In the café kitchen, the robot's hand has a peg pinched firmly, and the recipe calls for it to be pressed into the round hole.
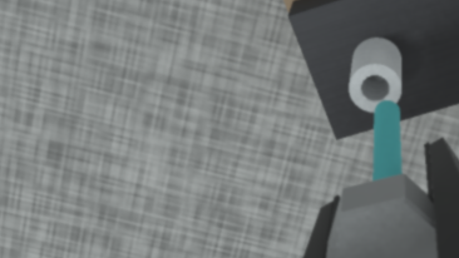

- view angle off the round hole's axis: 23°
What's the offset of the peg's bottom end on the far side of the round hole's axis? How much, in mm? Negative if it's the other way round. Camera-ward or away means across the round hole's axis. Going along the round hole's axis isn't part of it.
-3.0
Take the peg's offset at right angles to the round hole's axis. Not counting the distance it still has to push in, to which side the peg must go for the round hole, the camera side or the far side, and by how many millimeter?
To the far side, 3.0 mm.
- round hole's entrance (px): (375, 88)
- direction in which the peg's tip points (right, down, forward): [-0.01, -0.35, 0.94]
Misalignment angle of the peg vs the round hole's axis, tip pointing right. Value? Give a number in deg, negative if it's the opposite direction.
-1
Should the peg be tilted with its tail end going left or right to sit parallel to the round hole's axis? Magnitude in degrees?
1° left
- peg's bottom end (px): (387, 111)
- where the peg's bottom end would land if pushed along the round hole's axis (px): (388, 75)
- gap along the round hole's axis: 17.8 mm
